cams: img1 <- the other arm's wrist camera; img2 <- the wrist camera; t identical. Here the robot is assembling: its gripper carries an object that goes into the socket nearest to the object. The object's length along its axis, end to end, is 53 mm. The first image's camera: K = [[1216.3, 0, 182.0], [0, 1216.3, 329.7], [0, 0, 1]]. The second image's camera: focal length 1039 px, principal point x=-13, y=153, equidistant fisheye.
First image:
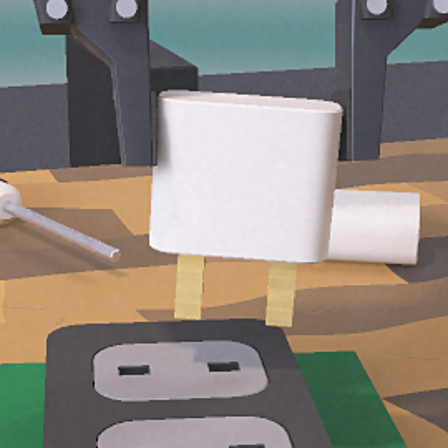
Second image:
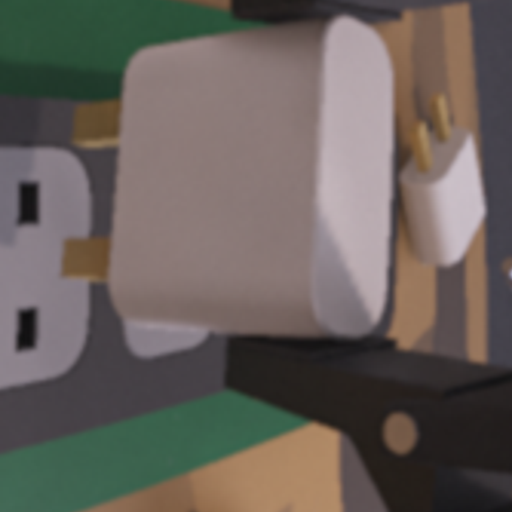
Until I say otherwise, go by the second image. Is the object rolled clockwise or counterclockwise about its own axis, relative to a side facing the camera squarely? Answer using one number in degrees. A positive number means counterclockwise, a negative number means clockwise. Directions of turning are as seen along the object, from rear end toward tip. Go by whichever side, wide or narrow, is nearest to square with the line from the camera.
-11.1
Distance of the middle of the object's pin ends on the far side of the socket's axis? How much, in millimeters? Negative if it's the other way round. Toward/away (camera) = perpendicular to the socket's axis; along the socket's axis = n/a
-2.3
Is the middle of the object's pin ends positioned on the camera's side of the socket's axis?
Yes
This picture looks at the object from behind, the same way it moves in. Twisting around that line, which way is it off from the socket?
Clockwise.
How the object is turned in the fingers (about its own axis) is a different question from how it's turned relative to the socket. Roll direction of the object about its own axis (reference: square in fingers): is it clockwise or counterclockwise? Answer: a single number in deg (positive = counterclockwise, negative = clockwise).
-9.6
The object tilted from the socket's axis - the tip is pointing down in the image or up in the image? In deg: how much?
3.5° down
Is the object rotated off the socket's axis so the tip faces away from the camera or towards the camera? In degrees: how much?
4.5° away
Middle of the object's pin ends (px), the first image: x=232, y=321
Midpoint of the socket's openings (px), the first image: x=179, y=368
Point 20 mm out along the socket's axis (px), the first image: x=178, y=292
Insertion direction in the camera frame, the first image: [0.00, 0.92, 0.39]
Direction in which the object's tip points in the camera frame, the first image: [-0.06, 0.95, 0.31]
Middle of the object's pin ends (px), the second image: x=74, y=192
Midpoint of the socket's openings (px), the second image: x=27, y=266
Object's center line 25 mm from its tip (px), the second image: x=192, y=185
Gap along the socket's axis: 11.5 mm
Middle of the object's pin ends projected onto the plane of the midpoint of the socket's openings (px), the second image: x=24, y=190
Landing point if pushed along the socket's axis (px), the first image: x=232, y=364
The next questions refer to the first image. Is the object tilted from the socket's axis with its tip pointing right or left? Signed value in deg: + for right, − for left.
-3.4
